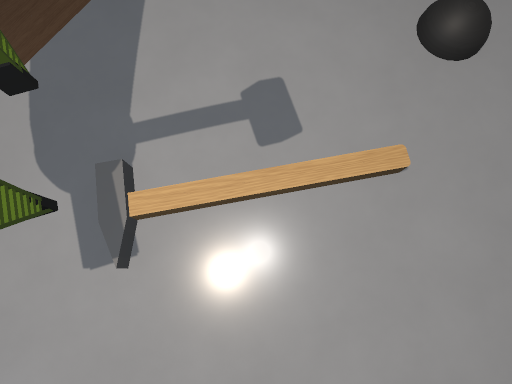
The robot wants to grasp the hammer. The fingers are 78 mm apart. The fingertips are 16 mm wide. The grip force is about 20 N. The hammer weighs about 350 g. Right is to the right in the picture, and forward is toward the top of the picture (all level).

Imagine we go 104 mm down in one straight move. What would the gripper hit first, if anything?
The hammer
